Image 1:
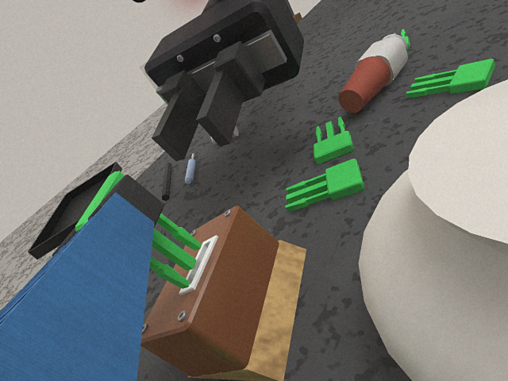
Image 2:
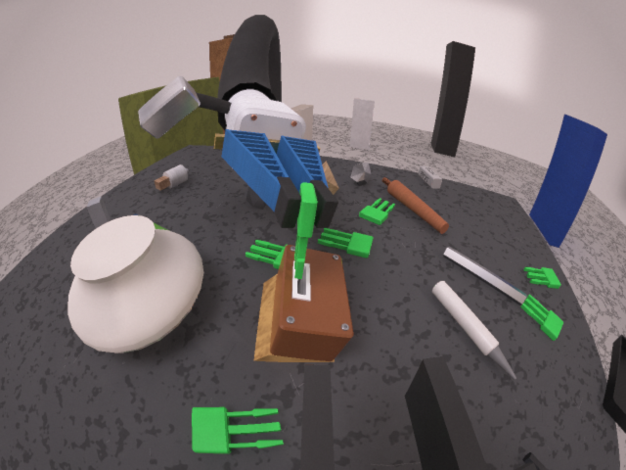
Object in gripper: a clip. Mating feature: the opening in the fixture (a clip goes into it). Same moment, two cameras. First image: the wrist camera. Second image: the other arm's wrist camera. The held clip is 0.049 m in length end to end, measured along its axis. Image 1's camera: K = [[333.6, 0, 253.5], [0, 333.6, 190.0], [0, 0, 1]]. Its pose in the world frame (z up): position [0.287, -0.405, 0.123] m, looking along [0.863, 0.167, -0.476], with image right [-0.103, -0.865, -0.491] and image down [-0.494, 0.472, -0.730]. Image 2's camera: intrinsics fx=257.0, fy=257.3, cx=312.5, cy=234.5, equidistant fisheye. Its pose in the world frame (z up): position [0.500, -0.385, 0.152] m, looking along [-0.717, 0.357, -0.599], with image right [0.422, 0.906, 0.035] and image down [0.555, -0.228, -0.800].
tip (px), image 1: (192, 265)
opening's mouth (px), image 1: (198, 262)
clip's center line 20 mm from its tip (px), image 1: (157, 240)
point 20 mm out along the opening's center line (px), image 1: (163, 236)
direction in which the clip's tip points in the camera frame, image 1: [0.61, 0.61, 0.51]
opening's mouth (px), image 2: (301, 279)
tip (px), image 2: (297, 267)
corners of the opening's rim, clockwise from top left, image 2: (297, 264), (305, 265), (306, 295), (297, 293)
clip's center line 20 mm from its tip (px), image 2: (301, 239)
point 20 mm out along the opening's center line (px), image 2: (311, 254)
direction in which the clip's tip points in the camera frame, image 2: [-0.14, 0.86, 0.49]
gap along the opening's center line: 3.4 mm
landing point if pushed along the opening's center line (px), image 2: (296, 271)
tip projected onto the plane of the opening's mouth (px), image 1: (198, 270)
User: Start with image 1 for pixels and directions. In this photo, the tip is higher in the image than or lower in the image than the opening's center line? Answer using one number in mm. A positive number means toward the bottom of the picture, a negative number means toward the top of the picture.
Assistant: 2.6
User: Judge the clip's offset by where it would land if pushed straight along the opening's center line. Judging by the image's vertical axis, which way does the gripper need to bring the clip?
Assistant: Up
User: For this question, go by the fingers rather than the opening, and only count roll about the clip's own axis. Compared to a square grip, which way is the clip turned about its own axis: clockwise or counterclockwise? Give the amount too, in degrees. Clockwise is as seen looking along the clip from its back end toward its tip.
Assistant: clockwise, 19°
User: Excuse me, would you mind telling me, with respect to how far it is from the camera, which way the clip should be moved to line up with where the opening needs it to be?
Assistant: Farther from the camera
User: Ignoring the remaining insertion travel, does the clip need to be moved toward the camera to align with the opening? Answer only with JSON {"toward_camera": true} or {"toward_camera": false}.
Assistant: {"toward_camera": false}
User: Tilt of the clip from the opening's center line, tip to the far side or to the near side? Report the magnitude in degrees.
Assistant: far side, 11°
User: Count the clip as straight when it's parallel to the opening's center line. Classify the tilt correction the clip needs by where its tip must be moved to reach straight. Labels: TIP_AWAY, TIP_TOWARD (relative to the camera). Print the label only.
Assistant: TIP_TOWARD
